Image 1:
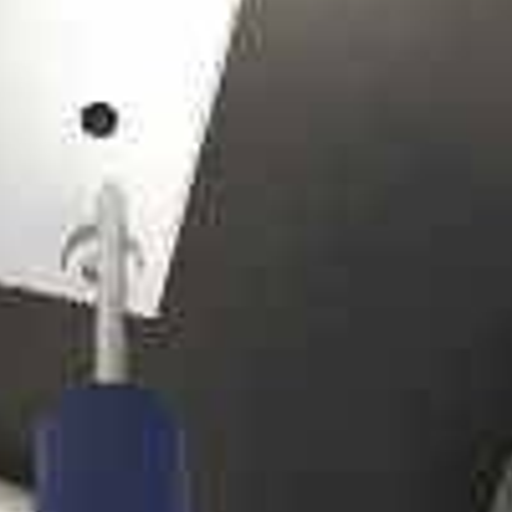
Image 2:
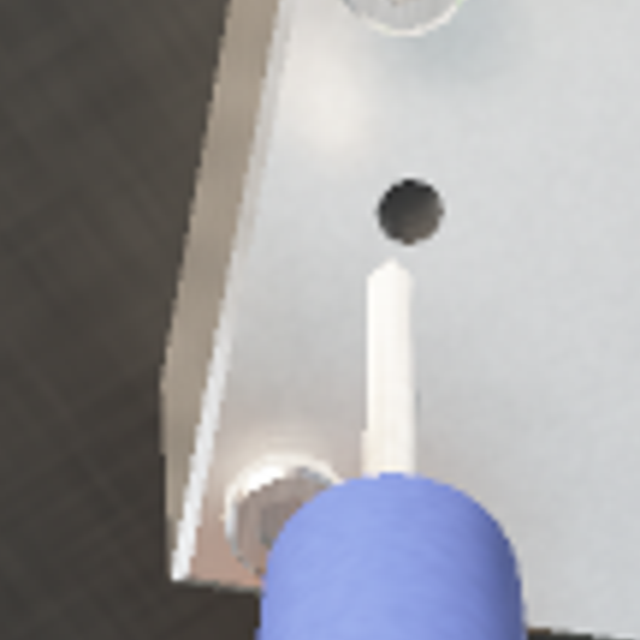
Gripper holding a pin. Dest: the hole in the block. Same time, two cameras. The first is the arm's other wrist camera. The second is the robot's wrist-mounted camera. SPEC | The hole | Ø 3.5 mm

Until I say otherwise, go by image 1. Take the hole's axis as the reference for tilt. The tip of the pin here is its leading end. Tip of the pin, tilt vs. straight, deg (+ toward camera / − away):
-2°

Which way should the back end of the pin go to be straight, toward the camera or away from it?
Away from the camera, by 2°.

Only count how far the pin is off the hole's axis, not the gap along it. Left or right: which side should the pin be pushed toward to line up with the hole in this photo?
left

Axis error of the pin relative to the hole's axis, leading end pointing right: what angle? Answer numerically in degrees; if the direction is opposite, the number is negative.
-5

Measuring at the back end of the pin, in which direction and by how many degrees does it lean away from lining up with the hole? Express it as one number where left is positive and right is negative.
-5°
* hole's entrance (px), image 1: [99, 120]
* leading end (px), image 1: [111, 177]
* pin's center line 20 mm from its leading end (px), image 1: [111, 315]
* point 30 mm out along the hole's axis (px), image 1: [55, 321]
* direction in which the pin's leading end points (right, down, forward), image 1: [0.01, -0.46, 0.89]
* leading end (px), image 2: [390, 264]
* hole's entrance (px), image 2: [410, 212]
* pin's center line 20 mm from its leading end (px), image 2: [391, 427]
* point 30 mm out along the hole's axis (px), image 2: [485, 436]
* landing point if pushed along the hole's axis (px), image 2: [374, 208]
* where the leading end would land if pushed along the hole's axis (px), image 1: [122, 124]
